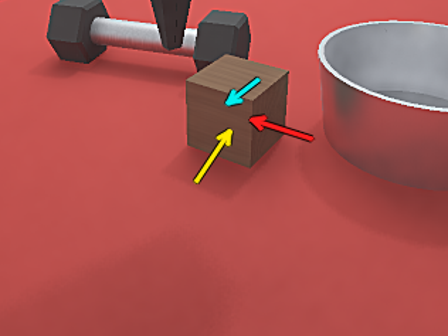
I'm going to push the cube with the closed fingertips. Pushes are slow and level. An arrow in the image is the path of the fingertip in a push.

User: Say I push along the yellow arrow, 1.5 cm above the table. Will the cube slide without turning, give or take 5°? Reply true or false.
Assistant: true
